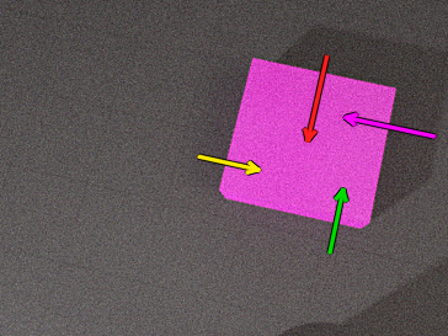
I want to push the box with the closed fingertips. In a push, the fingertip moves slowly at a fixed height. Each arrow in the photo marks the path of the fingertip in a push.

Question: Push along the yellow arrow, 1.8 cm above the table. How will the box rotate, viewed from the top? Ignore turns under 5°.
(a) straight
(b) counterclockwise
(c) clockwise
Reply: b
